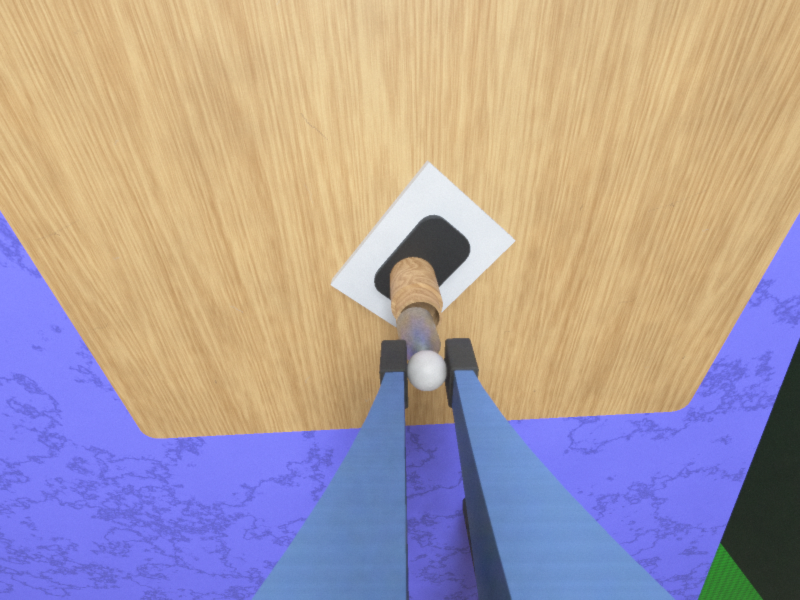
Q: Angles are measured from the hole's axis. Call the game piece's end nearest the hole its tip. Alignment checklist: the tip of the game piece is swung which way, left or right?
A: left

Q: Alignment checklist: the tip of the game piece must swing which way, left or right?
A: right

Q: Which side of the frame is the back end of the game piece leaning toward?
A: Right

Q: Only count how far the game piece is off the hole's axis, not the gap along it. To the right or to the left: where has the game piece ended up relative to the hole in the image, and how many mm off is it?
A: To the left, 2.4 mm

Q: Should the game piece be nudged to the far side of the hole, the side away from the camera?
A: Yes
